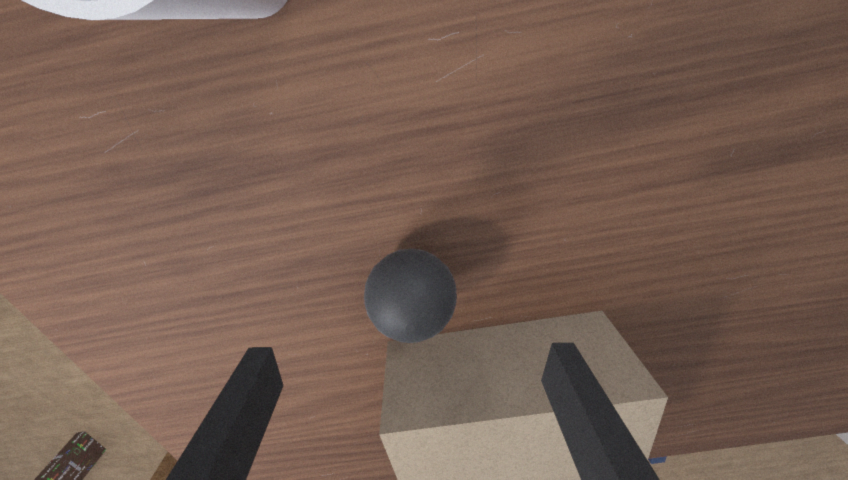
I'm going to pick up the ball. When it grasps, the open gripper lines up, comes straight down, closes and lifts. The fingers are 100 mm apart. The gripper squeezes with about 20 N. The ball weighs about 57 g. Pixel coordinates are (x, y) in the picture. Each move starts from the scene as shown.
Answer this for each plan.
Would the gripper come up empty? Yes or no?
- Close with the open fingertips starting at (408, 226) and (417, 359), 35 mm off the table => No
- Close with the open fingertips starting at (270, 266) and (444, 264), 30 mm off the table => Yes
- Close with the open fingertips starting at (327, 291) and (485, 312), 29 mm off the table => No
